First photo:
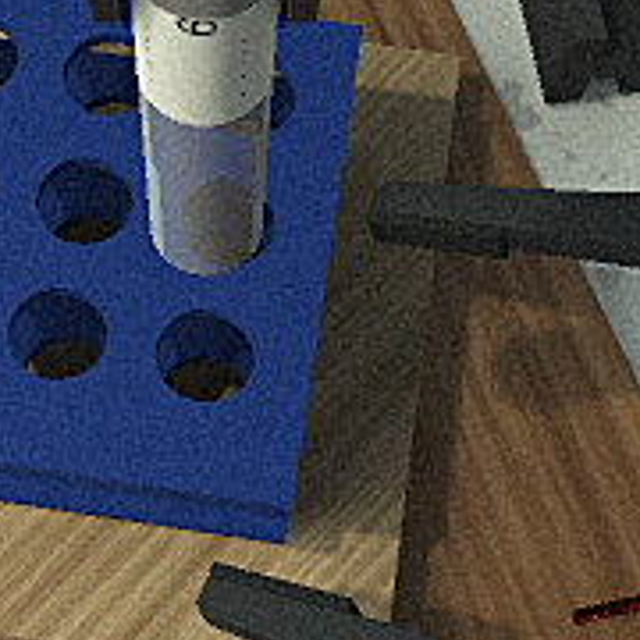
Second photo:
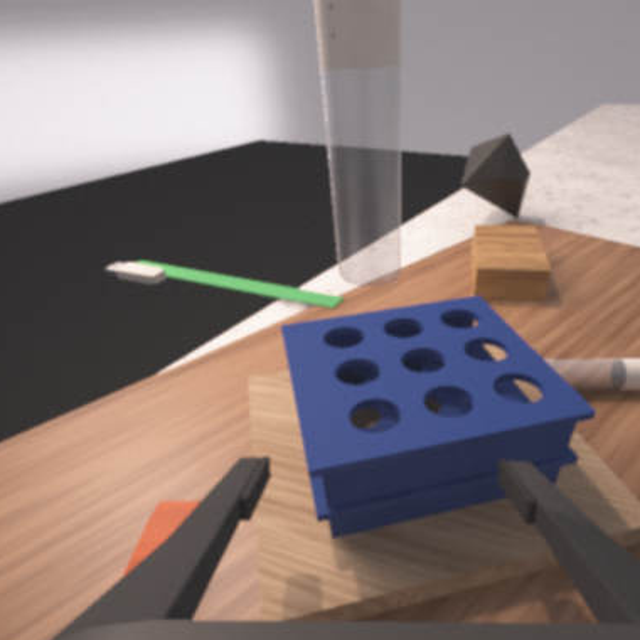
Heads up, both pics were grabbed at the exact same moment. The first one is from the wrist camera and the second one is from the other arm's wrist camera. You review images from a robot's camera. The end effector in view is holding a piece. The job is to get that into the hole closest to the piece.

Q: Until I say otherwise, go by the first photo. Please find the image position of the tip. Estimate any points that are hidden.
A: (206, 227)

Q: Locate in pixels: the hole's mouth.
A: (205, 355)

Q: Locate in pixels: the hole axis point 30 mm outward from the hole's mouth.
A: (205, 274)

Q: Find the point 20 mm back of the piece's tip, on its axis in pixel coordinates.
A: (206, 152)

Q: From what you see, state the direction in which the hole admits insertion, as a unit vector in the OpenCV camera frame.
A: [0.00, 0.30, 0.95]

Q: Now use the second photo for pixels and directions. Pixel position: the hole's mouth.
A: (374, 414)

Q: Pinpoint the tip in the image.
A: (370, 274)

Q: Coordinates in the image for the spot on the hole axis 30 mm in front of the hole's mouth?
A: (371, 326)

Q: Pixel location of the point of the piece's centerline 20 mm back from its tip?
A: (366, 181)

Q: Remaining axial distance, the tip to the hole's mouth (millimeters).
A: 44.0 mm

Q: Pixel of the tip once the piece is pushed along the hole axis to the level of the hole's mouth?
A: (375, 414)

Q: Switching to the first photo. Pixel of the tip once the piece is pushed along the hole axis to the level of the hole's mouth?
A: (206, 353)
